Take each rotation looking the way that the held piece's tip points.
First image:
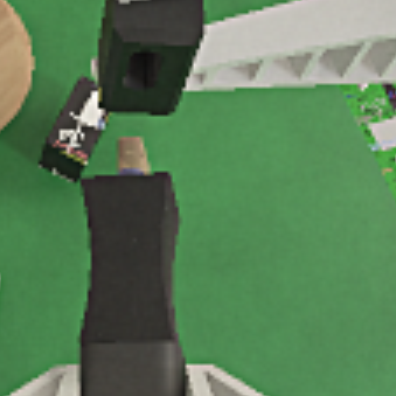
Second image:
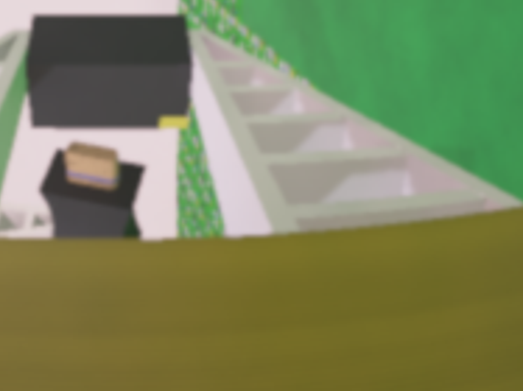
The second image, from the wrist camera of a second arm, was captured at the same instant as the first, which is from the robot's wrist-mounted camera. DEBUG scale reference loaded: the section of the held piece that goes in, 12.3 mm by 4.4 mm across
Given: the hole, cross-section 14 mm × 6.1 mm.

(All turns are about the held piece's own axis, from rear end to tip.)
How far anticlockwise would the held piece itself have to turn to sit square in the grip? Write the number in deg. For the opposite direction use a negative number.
-7
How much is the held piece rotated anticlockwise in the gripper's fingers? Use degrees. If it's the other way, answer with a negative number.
+7
